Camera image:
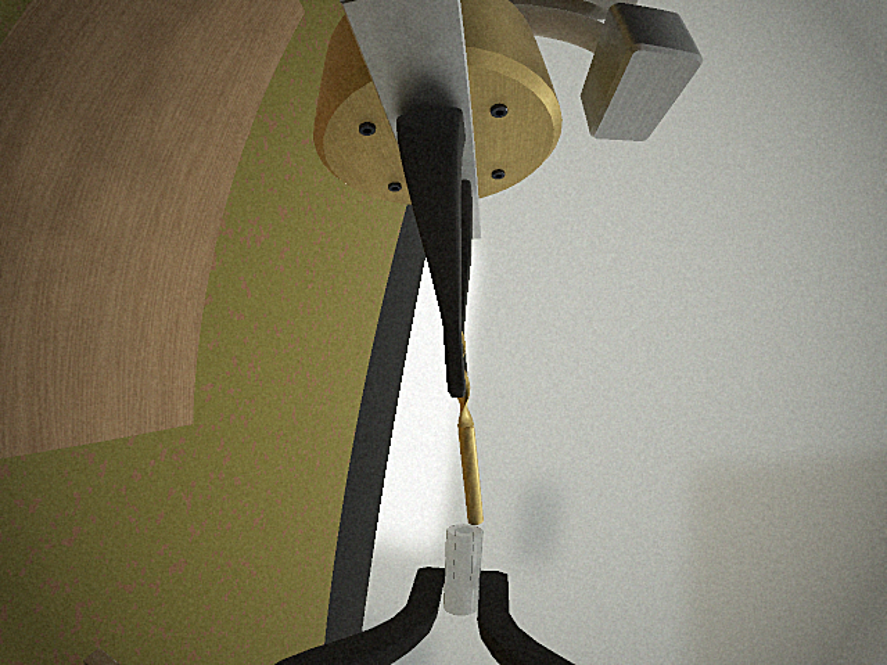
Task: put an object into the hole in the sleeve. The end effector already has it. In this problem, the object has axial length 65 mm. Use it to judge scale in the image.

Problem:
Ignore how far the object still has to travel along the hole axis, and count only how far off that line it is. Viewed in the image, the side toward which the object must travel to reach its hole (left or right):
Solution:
Left

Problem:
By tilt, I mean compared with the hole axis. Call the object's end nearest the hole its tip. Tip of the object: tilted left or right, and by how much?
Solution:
Right by 8°

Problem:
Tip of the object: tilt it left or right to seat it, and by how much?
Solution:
Left by 8°

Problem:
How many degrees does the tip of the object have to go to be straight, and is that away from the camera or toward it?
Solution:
6°, toward the camera

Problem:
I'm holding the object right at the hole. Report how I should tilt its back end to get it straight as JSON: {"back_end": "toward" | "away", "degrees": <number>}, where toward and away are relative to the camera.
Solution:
{"back_end": "away", "degrees": 6}

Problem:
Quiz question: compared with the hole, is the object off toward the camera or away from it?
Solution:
Away from it

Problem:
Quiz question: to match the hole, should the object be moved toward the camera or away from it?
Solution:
Toward it
